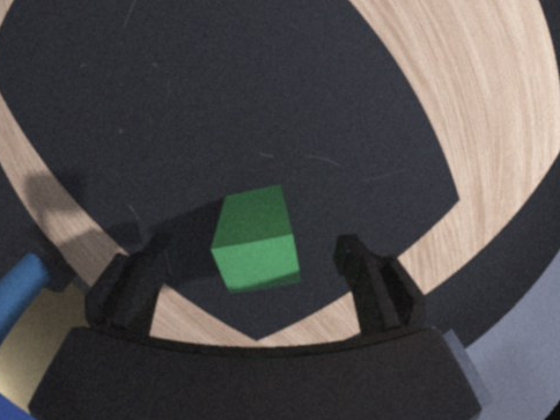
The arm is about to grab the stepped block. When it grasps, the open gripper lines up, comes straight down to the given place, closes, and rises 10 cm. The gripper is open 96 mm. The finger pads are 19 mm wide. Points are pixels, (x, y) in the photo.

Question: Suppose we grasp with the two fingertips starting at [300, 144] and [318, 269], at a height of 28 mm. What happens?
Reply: The fingers miss it, and close on air.
